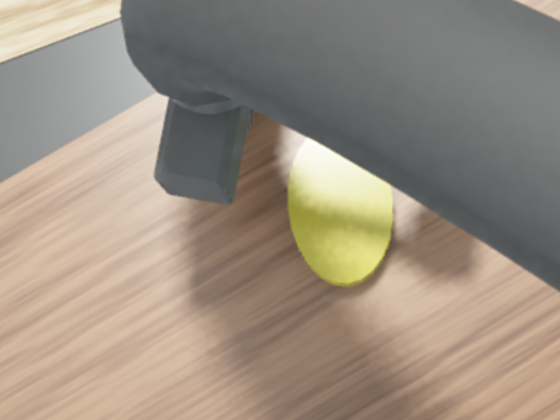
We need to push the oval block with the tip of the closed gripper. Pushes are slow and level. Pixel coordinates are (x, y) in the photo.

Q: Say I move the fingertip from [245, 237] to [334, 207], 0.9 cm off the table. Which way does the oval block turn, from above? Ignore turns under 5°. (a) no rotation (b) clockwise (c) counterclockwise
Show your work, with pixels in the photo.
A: In the photo, it goes mostly right.
The center of mass is at [340, 205].
The push's line passes through the center of mass.
Pushing right, through the center of mass, slides it with almost no turn.
Answer: a
